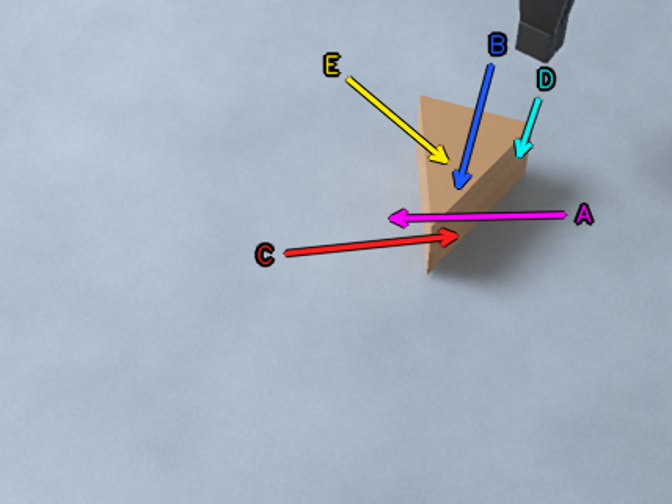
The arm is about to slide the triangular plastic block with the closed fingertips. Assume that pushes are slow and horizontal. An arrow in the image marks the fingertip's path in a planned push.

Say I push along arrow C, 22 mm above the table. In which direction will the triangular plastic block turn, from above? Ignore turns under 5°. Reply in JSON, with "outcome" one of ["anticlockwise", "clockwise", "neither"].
{"outcome": "anticlockwise"}
